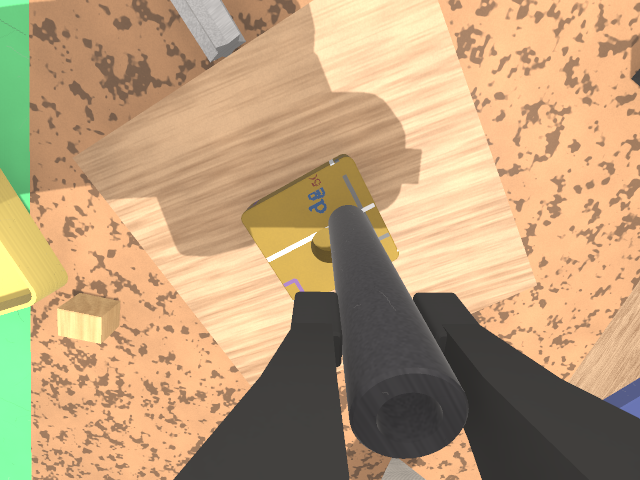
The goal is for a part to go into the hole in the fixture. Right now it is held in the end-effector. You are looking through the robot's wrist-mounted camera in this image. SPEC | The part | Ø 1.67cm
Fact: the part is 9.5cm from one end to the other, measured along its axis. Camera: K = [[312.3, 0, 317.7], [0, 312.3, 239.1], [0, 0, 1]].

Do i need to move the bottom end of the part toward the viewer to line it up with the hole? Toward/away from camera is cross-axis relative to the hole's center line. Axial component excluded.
no

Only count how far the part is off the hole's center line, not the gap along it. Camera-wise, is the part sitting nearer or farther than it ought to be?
nearer

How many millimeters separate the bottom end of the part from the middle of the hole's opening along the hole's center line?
8 mm

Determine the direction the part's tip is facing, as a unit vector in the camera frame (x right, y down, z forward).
[0.00, -0.33, 0.94]

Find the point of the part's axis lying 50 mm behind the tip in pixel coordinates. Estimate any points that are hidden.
(364, 275)

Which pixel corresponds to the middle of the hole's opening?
(329, 245)

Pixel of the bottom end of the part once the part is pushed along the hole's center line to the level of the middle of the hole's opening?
(346, 219)

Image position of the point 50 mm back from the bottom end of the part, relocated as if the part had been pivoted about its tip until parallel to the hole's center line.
(364, 275)

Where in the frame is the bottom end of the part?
(347, 224)
